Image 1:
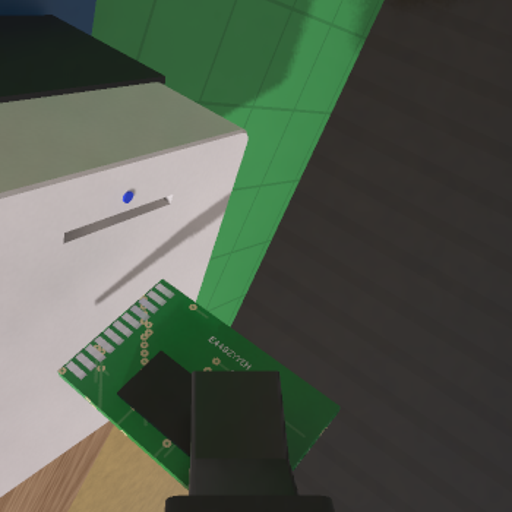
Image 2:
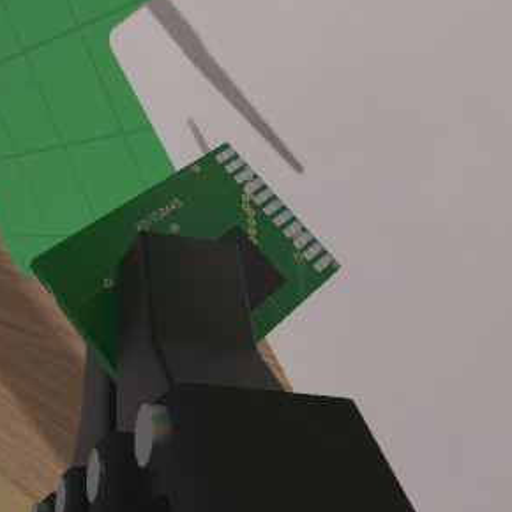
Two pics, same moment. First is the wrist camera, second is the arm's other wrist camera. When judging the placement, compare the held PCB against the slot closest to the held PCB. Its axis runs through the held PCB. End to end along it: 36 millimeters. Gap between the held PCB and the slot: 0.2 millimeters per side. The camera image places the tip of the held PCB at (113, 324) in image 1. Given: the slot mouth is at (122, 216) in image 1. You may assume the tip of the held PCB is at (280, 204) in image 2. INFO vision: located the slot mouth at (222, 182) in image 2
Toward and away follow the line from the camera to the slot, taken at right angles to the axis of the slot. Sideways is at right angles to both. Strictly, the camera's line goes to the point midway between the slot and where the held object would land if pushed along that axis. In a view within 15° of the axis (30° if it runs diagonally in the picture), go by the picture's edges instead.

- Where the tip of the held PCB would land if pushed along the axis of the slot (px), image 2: (304, 185)
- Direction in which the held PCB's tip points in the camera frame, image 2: [0.72, -0.37, 0.59]
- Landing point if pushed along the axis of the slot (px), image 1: (87, 303)
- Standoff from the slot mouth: 6 mm
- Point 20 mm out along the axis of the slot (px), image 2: (138, 238)

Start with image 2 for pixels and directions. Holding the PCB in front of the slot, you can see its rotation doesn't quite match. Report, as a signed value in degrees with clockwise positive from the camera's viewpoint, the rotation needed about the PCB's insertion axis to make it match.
+21.8 degrees
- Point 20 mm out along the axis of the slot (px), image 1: (219, 284)
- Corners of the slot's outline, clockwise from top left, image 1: (64, 232), (173, 194), (170, 203), (63, 243)

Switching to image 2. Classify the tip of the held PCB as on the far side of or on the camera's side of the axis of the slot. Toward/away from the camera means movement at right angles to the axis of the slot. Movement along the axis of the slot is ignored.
Camera's side

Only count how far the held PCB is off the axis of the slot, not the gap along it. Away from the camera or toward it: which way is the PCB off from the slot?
toward
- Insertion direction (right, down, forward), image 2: [0.72, -0.38, 0.59]
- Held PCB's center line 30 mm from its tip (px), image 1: (257, 439)

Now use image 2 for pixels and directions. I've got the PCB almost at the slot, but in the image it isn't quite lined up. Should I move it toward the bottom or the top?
top

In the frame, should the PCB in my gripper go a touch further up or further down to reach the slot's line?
up
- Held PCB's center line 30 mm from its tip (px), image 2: (130, 314)
